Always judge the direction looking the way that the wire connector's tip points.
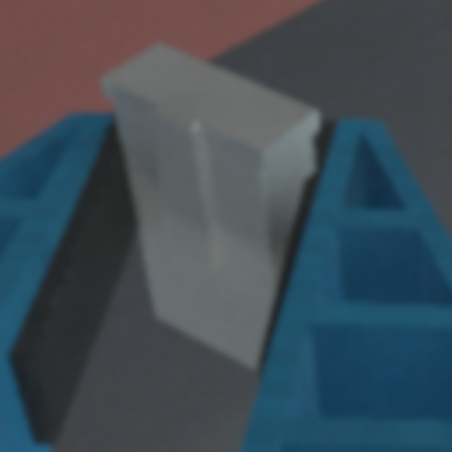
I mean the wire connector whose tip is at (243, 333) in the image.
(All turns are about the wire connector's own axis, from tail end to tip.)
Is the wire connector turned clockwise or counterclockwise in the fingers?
clockwise
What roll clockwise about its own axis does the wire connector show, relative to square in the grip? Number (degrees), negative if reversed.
+32
